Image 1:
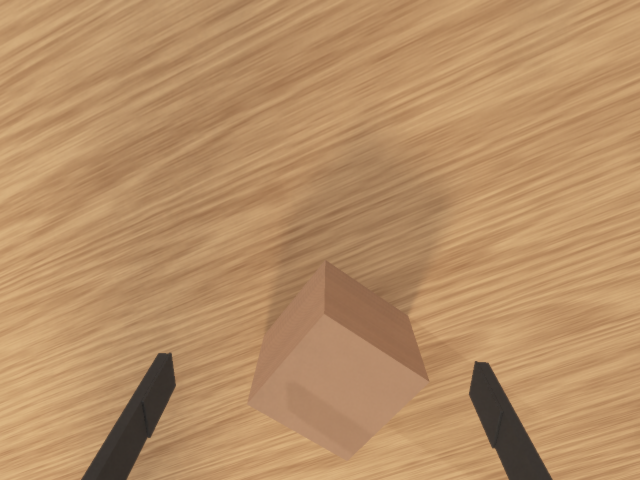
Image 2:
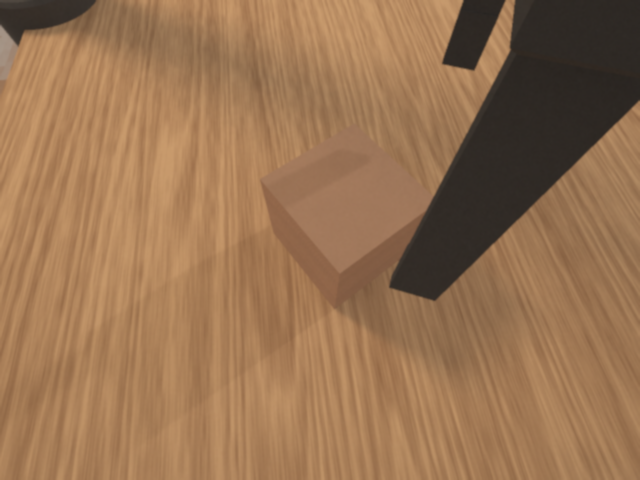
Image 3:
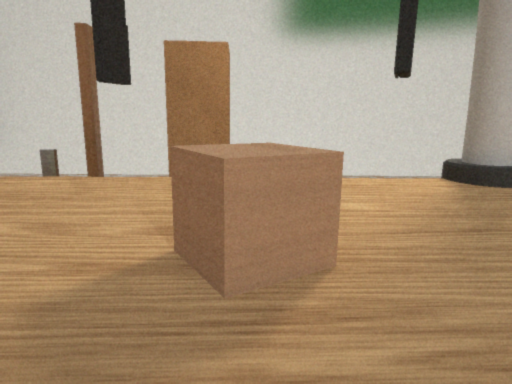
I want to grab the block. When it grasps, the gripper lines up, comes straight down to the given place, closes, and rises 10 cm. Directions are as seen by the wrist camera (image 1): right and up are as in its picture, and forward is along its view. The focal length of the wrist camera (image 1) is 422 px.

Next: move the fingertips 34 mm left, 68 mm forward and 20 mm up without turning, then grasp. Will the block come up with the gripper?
No.

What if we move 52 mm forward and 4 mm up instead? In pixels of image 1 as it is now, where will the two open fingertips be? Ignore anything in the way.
(211, 327) and (431, 333)

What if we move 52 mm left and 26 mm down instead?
(26, 443) and (322, 452)

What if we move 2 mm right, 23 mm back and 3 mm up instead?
(154, 384) and (507, 394)

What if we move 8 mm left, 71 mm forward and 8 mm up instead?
(205, 312) and (406, 317)
